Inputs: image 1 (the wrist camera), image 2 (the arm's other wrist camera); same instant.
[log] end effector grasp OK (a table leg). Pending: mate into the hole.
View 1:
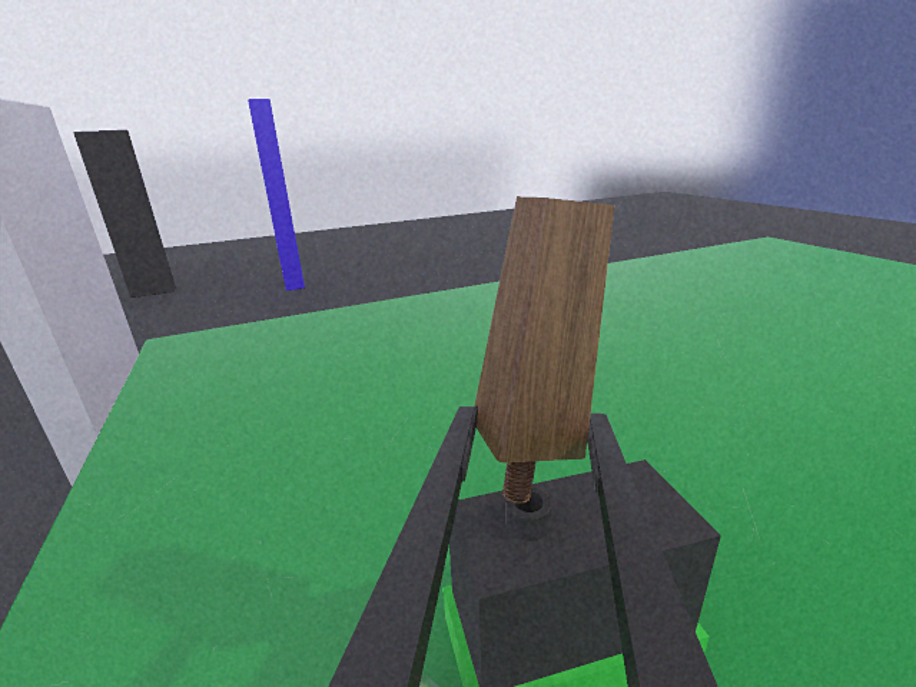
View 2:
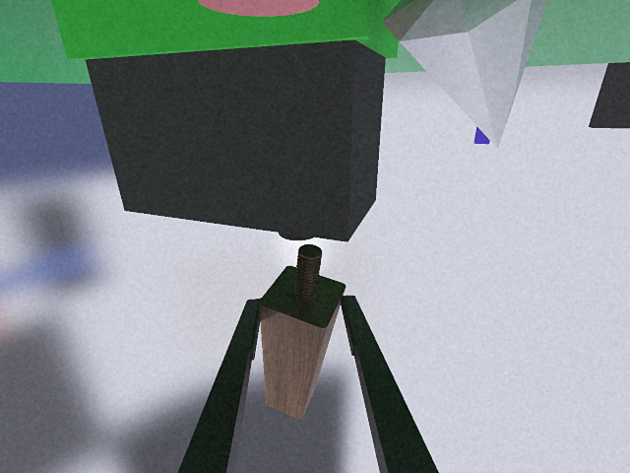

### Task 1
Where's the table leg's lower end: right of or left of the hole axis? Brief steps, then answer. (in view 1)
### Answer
Tip at (516, 495), hole at (528, 501)
Gap along the axis ≈ 5.9 mm
Pushed straight in, it lands at (515, 508)
Its miss has a component of 12.4 px left
Scale that way ≈ 2.85 px/mm
Offset = 12.4 / 2.85 = 4.4 mm
Final answer: left
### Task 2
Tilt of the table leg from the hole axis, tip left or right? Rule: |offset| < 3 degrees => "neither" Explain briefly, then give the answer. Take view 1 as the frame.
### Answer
Tip at (516, 495)
50 mm back along its center line: (537, 359)
If it were straight, that would be at (518, 367)
The difference has a component of 19.7 px right
At about 3.28 px/mm, that's 19.7 / 3.28 = 6.0 mm
Its back end leans asin(6.0 / 50) = 7° that way, so its tip points left
Final answer: left
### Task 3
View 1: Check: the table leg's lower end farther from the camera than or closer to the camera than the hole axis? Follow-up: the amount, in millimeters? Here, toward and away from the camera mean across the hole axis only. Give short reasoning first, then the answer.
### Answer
View 1: tip at (516, 495), hole at (528, 501)
View 2: tip at (310, 250), hole at (299, 232)
Let g be the gap along the axis, d the offset away from view 1's camera, and s the offset to the right in view 1
s ≈ -4.3 mm
In view 1 it looks 1.6 mm out along the axis: 0.73 g + 0.68 d + 0.01 s = 1.6
In view 2 it looks 7.0 mm out along the axis: 0.92 g - 0.39 d - 0.01 s = 7.0
Solving: g = 5.9 mm, d = -3.9 mm
Final answer: closer, 3.9 mm
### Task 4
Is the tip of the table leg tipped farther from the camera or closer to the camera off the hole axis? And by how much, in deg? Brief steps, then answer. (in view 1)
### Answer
If it were straight, the table leg would be seen about 48° from end-on
It's seen about 57° from end-on
Its back end leans 57 - 48 = 9° farther from the camera, so its tip points closer to the camera
Final answer: closer, 9 degrees
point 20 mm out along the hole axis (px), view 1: (529, 456)
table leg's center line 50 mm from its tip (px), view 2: (298, 336)
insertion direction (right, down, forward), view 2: [-0.01, -0.91, -0.40]
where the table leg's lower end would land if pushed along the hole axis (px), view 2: (310, 236)
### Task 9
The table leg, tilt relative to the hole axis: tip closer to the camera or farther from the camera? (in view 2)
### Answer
closer
